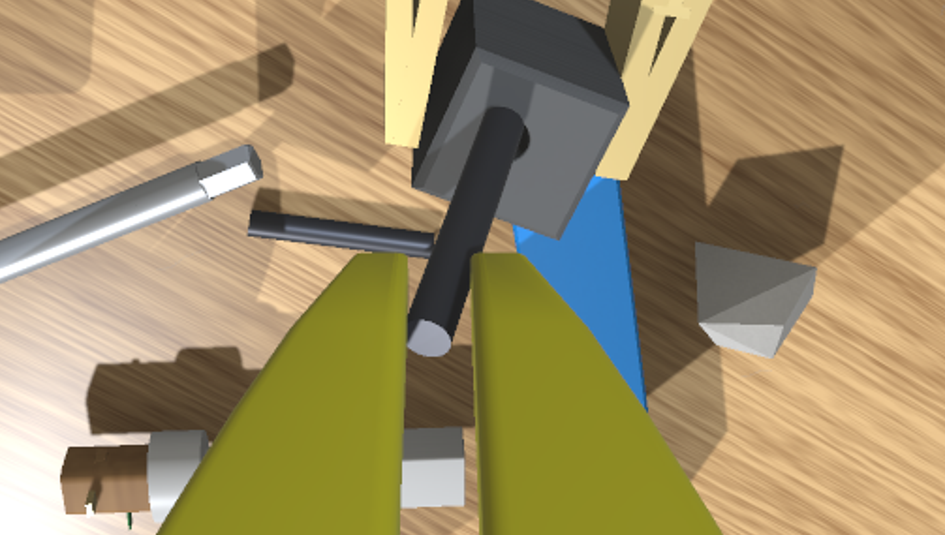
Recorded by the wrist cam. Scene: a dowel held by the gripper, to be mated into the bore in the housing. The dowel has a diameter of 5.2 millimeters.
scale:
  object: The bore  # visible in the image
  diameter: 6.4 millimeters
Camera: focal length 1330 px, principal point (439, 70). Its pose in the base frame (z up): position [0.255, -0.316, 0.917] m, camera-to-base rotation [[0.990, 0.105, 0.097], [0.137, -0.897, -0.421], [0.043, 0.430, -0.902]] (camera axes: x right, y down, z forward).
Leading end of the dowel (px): (503, 123)
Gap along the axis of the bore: 1 mm
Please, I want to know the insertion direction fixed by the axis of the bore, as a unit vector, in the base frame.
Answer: [0.05, -0.02, -1.00]
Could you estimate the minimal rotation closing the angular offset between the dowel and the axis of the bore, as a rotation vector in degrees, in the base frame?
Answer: [-14, 13, -1]
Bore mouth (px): (504, 139)
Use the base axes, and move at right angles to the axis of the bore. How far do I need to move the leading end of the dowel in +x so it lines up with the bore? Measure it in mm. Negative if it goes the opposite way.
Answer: +1
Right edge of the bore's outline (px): (529, 137)
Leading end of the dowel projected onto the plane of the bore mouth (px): (502, 120)
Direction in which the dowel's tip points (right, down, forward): [0.25, -0.57, 0.78]
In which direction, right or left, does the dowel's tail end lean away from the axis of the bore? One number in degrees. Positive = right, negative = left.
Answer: -16
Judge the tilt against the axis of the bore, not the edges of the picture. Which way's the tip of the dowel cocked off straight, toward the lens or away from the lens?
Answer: Toward
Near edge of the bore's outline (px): (502, 116)
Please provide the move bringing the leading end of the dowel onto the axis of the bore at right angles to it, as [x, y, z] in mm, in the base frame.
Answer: [0.6, -2.6, 0.1]
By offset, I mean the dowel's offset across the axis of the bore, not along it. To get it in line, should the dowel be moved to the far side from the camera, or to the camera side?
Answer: To the far side from the camera, 3 mm.
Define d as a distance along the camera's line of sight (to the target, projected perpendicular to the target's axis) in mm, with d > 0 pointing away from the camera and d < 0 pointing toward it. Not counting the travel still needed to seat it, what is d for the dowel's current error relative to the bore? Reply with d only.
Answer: -3
